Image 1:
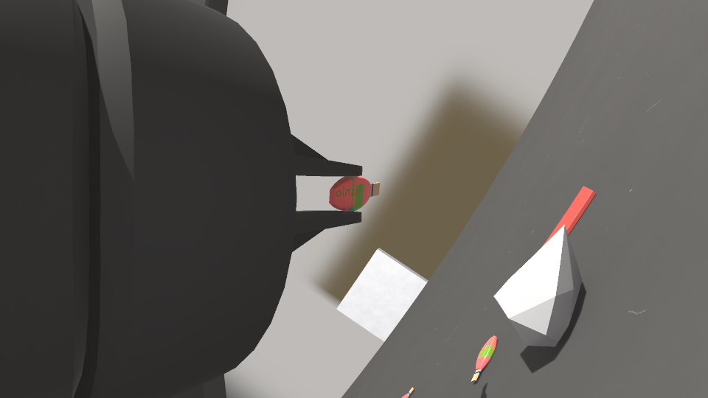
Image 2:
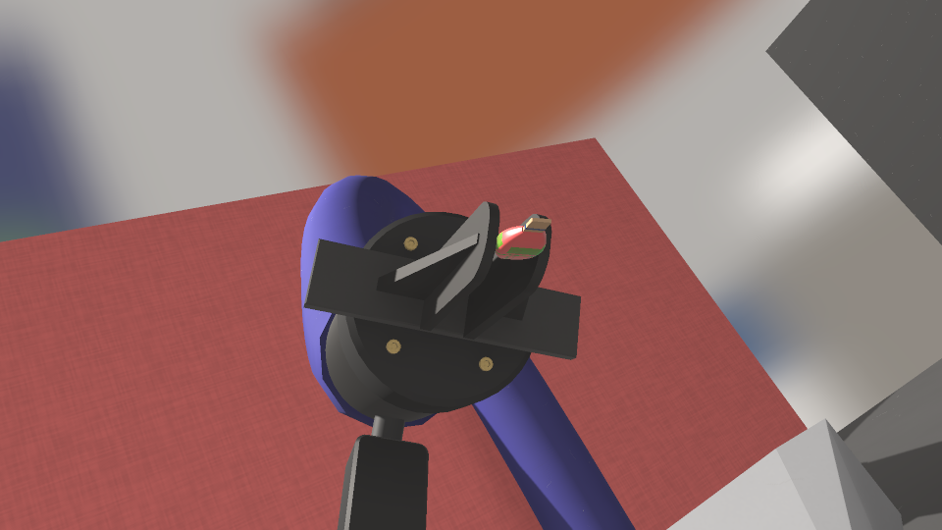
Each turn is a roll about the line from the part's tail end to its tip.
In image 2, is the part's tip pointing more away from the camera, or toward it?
toward

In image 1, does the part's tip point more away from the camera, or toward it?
away

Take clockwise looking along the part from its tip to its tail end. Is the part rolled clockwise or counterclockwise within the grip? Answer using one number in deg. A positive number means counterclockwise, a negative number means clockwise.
7

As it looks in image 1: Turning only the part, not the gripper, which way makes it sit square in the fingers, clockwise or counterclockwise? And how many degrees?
counterclockwise, 7°
